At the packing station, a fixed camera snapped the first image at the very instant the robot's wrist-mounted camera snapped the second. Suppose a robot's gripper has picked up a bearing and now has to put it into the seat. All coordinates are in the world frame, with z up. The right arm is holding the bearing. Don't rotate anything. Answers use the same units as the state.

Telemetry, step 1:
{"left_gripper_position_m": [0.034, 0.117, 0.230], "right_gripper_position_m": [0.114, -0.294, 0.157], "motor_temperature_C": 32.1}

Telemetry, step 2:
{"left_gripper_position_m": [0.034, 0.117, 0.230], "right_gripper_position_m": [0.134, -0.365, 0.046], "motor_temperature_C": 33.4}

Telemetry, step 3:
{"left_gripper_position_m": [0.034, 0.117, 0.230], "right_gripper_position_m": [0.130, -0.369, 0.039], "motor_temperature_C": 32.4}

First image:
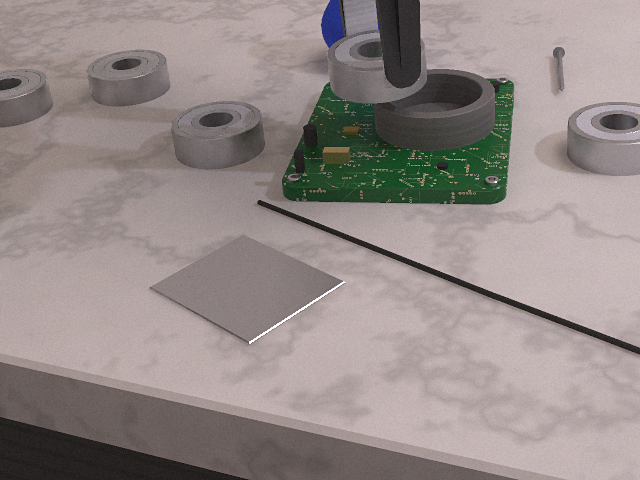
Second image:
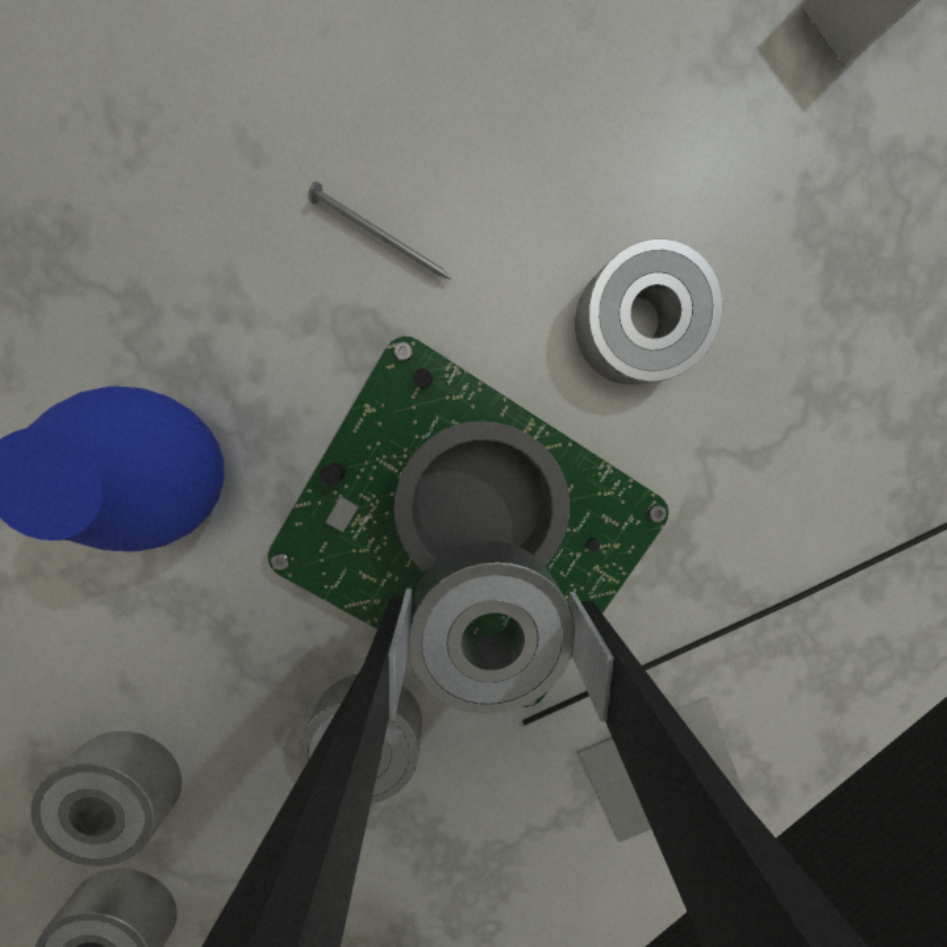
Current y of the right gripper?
-0.369
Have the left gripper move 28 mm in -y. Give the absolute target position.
[0.034, 0.089, 0.230]
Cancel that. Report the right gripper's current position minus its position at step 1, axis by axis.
[0.016, -0.075, -0.118]
